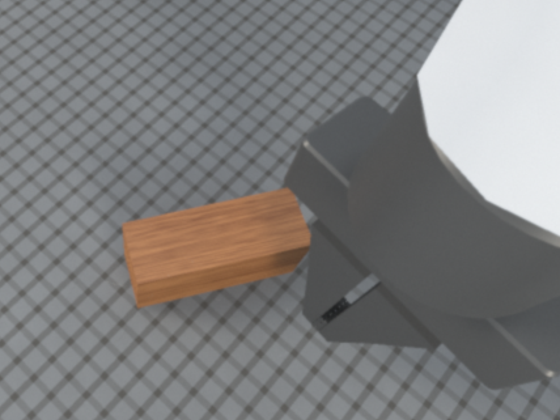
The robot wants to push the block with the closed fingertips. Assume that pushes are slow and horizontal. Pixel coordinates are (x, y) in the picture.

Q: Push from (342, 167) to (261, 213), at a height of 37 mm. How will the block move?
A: It slides along with almost no turn.
